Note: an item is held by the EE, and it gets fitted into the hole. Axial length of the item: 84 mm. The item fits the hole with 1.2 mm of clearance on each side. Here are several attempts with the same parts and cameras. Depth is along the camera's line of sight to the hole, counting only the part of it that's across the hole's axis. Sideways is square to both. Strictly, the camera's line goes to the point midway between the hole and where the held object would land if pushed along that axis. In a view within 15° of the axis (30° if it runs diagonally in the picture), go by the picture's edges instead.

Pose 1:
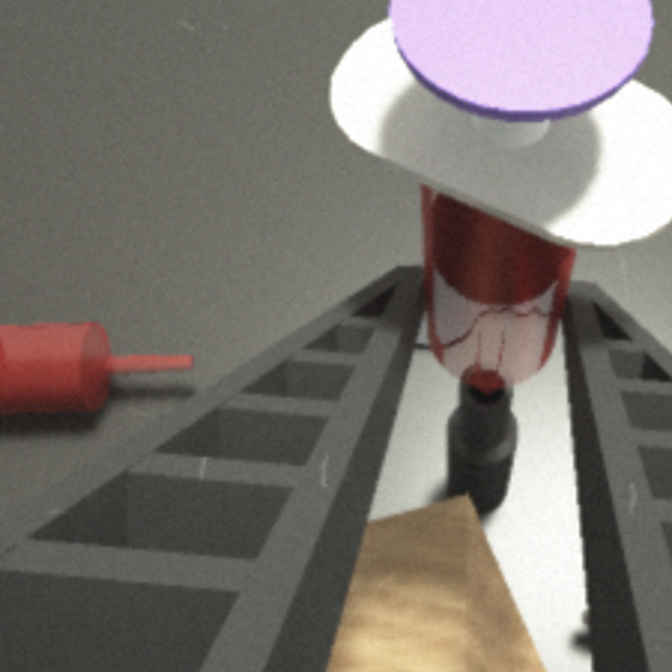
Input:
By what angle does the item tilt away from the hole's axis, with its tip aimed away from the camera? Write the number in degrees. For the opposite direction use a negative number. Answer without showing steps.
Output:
0
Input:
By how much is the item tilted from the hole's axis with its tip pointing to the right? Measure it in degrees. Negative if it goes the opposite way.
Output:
0
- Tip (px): (486, 383)
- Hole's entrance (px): (486, 386)
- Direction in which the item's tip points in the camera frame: [-0.04, 0.51, 0.86]

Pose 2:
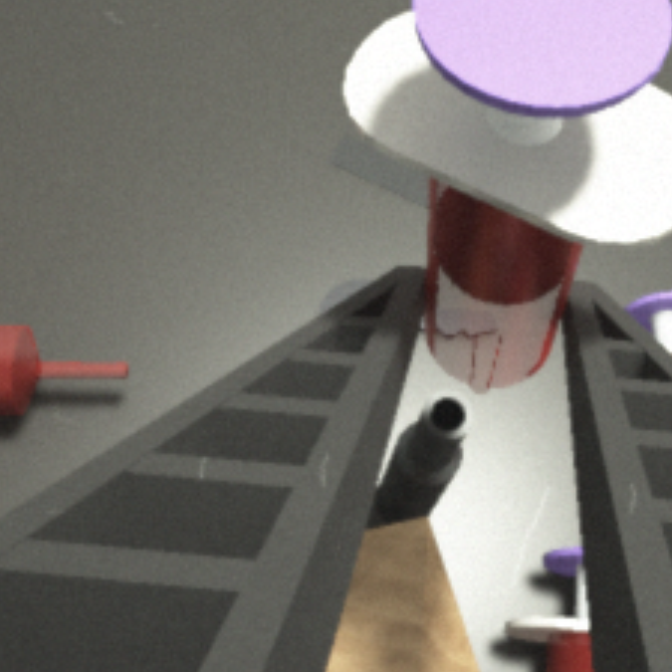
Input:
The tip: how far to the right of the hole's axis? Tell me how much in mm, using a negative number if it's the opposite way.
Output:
2.5
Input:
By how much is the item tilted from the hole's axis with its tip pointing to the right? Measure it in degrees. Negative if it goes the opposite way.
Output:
8
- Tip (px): (480, 384)
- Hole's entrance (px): (448, 414)
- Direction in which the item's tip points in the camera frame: [-0.08, 0.52, 0.85]

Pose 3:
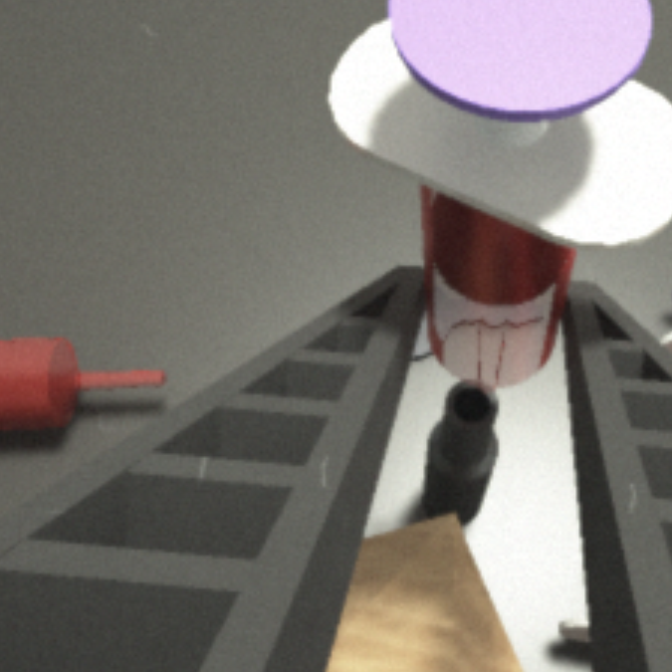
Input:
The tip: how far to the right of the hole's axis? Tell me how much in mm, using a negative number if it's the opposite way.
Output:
1.7
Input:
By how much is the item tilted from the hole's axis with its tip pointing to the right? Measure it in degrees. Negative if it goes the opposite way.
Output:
3
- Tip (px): (487, 383)
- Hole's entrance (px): (471, 404)
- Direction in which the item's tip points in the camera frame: [-0.04, 0.51, 0.86]

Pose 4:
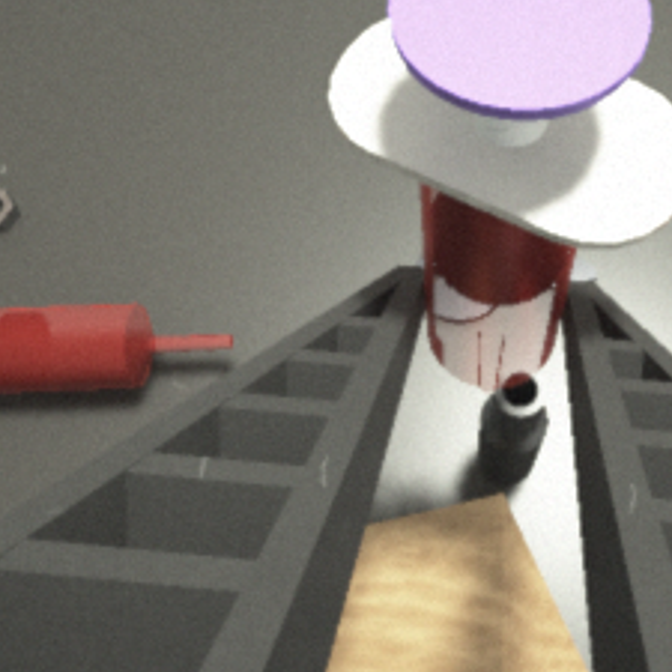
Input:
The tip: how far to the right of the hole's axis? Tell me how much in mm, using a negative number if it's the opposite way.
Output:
-5.8
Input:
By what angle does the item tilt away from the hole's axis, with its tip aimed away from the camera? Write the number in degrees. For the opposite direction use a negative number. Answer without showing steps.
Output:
-7
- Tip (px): (487, 383)
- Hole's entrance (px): (520, 389)
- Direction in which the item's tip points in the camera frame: [-0.04, 0.52, 0.86]

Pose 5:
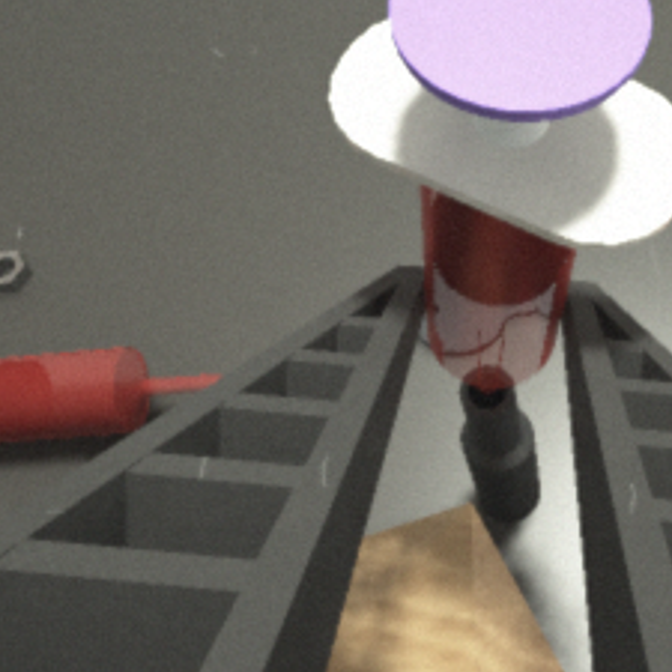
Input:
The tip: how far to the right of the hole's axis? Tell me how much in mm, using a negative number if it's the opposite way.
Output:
0.3
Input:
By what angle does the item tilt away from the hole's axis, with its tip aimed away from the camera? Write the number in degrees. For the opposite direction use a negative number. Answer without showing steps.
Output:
2
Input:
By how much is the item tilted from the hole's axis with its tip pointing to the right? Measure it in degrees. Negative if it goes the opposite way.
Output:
-7
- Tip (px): (487, 383)
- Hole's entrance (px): (487, 390)
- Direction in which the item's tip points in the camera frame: [-0.04, 0.51, 0.86]

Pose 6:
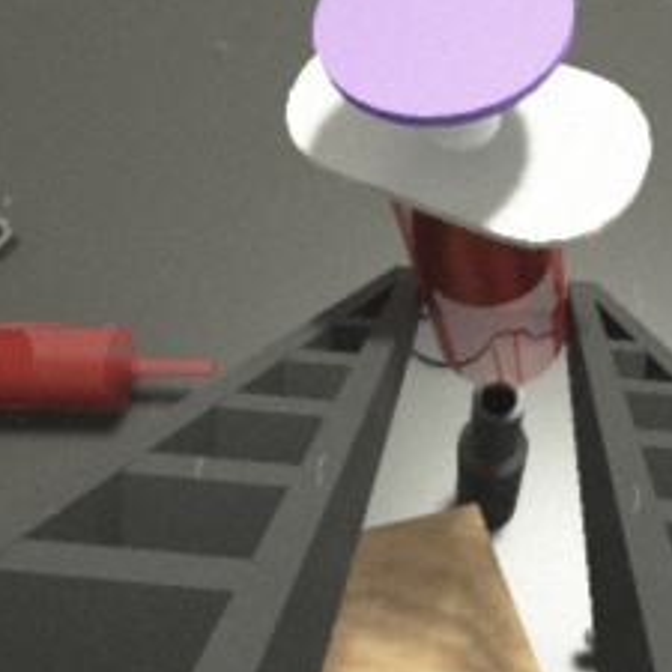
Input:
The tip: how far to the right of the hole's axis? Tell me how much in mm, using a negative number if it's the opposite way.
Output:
1.8
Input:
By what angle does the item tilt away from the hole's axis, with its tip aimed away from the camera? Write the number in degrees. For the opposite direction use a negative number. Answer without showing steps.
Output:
3
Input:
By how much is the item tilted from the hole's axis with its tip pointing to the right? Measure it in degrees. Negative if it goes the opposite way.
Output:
7
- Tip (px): (511, 382)
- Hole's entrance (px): (498, 398)
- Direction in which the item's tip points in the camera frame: [0.09, 0.51, 0.86]

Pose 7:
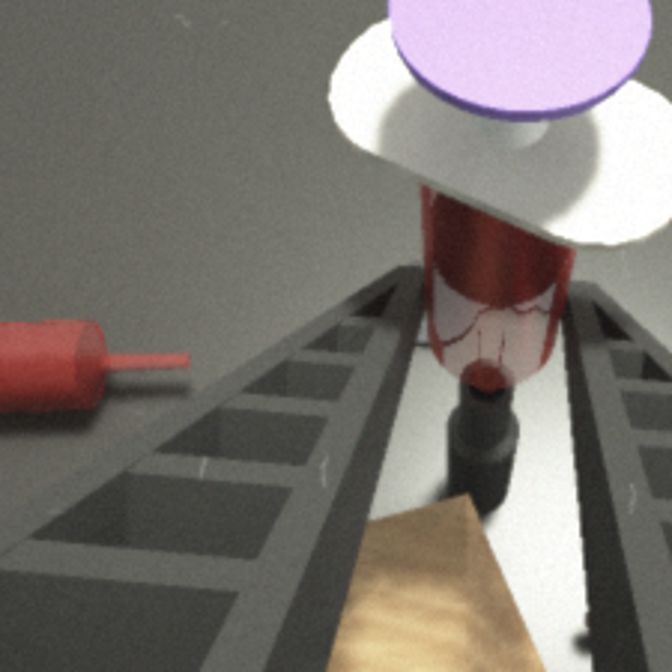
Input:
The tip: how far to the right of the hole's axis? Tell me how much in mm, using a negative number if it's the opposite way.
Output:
0.0
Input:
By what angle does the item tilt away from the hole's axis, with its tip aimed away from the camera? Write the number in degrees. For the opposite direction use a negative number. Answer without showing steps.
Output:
0
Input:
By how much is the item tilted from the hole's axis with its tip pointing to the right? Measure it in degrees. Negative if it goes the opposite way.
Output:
0
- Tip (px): (487, 383)
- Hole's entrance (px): (487, 383)
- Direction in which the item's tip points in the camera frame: [-0.04, 0.51, 0.86]

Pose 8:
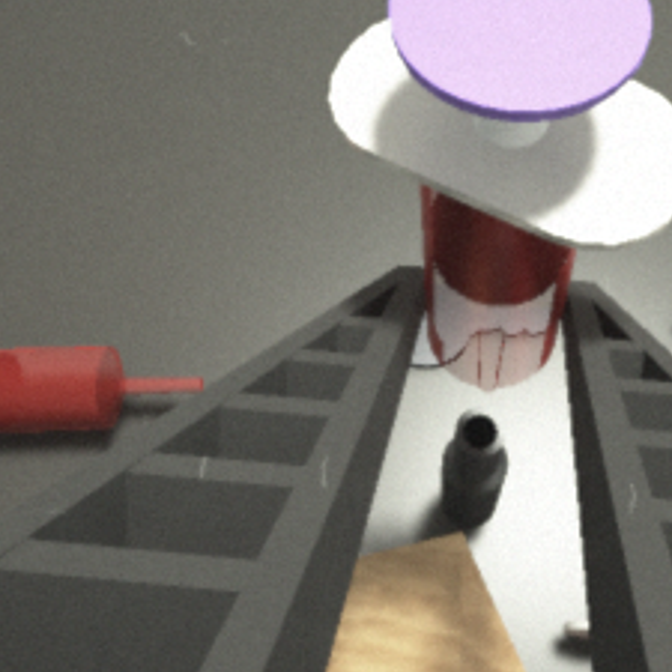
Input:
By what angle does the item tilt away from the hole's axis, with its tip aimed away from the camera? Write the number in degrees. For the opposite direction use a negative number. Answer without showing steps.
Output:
-3
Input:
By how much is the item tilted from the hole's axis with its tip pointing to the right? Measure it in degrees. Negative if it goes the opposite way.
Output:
2
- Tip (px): (487, 383)
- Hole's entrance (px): (480, 431)
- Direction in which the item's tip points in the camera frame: [-0.04, 0.51, 0.86]
